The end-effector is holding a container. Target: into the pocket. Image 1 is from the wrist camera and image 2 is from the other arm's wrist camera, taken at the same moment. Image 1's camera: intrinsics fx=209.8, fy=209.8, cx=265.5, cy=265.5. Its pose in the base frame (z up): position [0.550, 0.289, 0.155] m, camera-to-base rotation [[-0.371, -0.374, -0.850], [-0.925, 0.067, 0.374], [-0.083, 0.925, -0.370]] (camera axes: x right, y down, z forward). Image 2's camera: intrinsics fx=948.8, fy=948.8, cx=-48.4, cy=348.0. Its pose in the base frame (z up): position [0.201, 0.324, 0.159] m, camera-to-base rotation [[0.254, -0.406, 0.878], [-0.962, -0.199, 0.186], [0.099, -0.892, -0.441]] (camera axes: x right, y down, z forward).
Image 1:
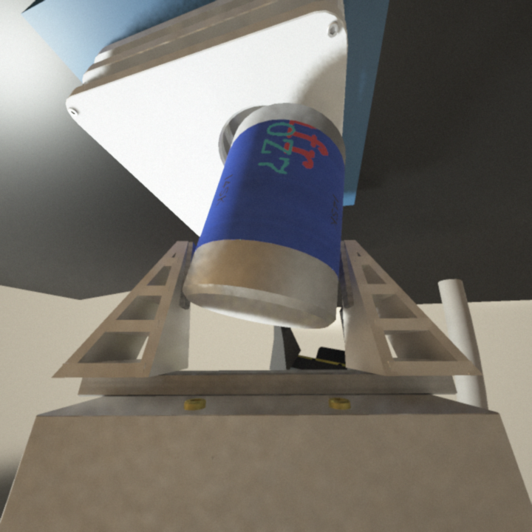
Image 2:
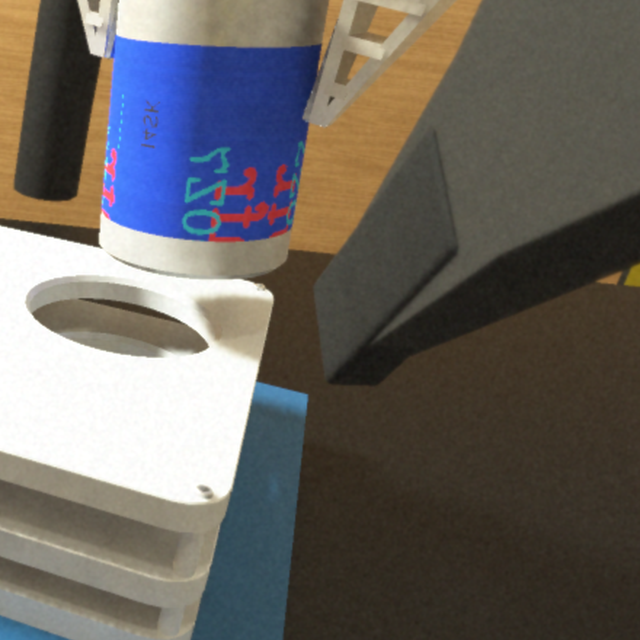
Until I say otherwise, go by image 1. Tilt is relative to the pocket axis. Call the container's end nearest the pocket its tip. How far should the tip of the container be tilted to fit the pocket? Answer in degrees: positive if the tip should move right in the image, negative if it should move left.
-5.7°

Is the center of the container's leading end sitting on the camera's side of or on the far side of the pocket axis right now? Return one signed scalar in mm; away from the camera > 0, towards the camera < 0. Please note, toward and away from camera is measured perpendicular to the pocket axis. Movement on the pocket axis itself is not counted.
-15.7

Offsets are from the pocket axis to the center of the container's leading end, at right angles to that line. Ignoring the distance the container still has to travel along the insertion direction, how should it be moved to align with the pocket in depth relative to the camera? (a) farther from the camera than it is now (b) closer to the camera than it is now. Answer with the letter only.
a

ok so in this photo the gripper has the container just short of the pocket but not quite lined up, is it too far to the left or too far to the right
too far to the right

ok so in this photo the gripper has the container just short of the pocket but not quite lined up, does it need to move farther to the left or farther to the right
farther to the left
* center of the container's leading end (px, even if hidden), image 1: (287, 160)
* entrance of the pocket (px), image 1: (267, 157)
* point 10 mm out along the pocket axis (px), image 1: (266, 170)
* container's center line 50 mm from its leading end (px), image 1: (269, 249)
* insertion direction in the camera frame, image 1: [0.08, -0.93, 0.37]
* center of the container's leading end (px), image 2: (190, 252)
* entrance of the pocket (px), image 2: (122, 312)
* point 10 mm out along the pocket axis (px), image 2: (128, 281)
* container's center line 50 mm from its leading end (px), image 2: (211, 79)
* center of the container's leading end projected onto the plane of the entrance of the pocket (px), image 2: (177, 310)
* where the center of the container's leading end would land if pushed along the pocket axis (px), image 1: (289, 133)

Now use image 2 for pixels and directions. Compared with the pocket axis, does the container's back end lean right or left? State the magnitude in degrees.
left, 5.3°

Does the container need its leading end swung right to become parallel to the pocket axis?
no
